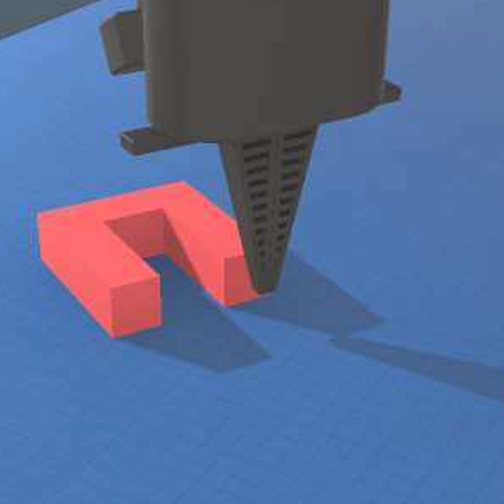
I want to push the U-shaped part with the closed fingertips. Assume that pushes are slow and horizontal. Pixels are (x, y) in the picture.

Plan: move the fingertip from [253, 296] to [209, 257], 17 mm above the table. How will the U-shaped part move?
It slides, and turns counterclockwise by about 5° (seen from above).
